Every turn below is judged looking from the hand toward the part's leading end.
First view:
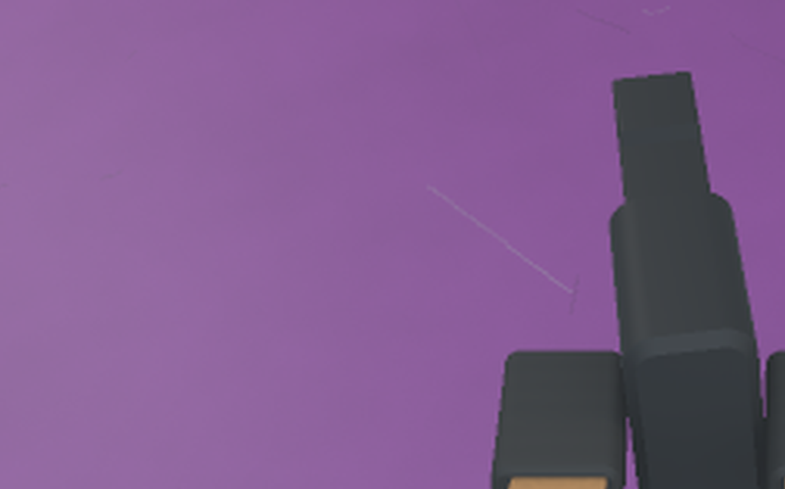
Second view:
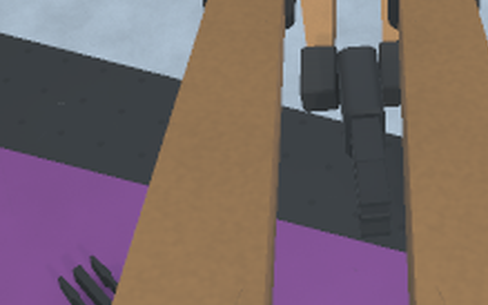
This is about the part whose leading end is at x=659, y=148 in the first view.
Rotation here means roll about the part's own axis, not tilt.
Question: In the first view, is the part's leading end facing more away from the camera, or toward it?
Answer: away

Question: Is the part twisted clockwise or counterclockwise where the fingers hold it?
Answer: counterclockwise
